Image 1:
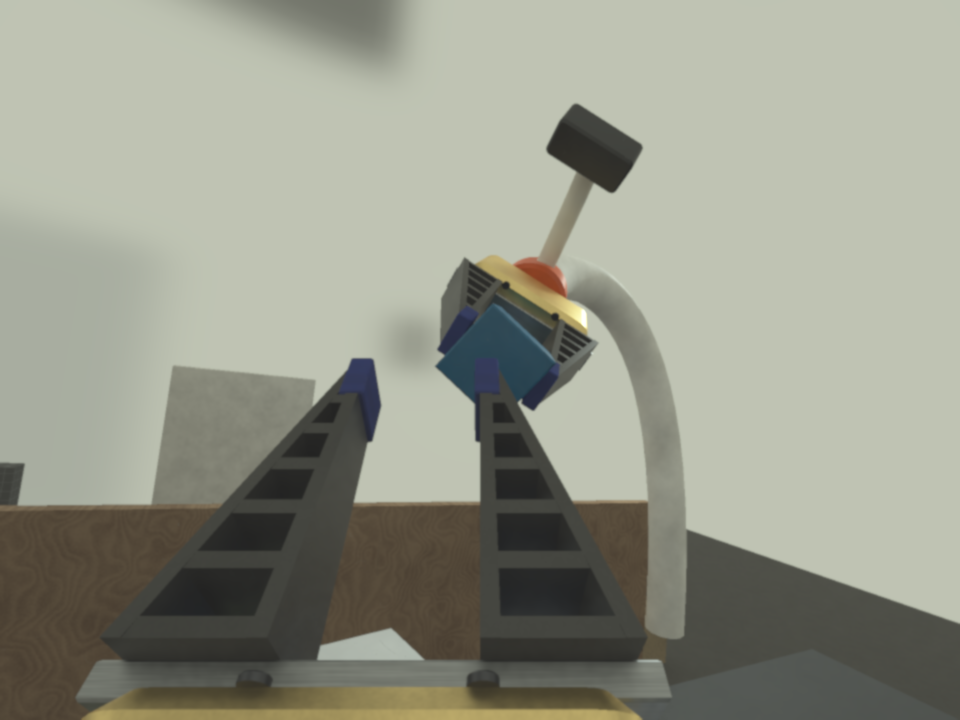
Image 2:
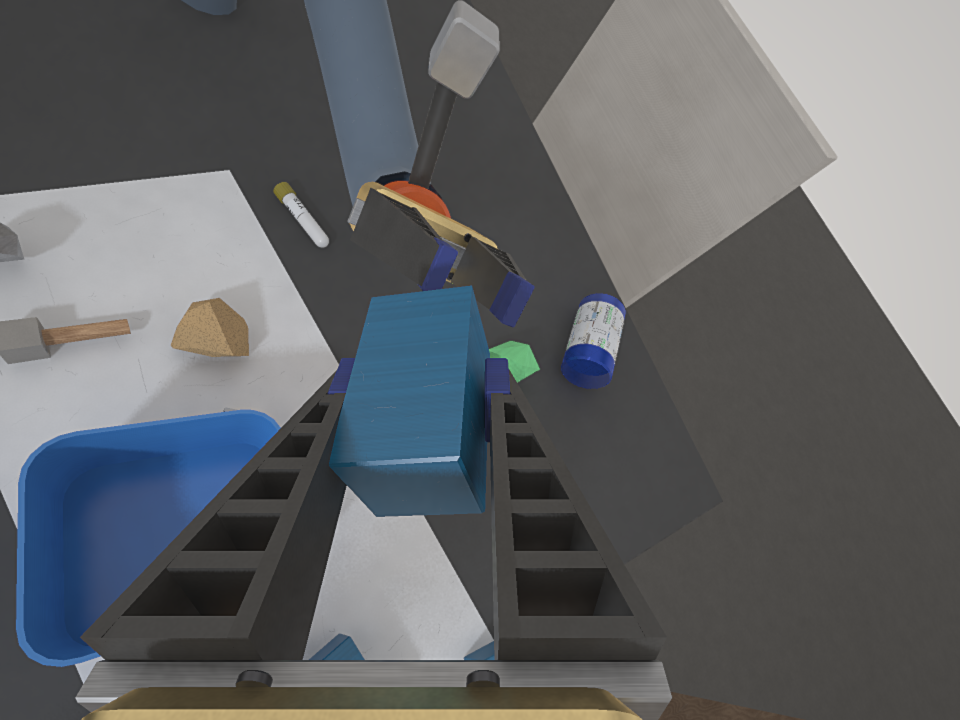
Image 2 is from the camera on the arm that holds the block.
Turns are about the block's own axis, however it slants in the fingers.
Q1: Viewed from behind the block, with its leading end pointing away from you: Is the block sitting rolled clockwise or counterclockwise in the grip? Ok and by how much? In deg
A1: Counterclockwise, 11°
